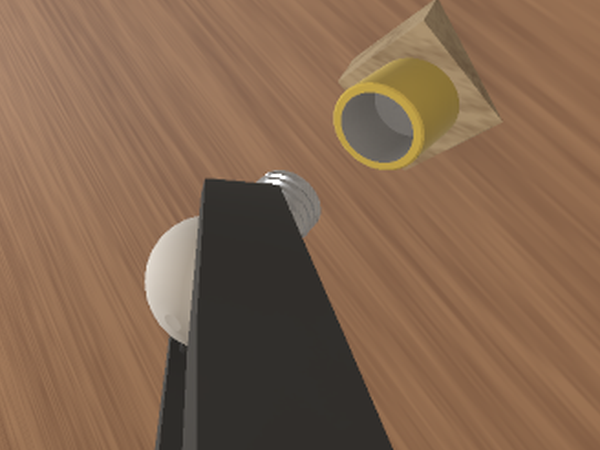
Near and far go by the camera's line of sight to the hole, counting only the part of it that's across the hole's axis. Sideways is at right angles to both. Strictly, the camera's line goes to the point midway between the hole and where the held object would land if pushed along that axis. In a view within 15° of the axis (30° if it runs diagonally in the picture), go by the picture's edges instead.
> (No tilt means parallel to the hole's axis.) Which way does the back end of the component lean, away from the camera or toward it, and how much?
Toward the camera, 2 degrees.
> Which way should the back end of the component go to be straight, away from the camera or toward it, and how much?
Away from the camera, 2 degrees.
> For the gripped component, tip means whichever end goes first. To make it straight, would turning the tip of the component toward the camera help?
Yes
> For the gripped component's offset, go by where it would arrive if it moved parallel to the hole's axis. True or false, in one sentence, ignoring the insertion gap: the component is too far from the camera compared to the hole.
True, it is too far from the camera.
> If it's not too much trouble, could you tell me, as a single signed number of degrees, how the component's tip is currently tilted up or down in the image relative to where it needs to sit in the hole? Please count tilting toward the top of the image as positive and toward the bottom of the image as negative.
+6°
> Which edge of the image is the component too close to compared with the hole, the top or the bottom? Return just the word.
bottom
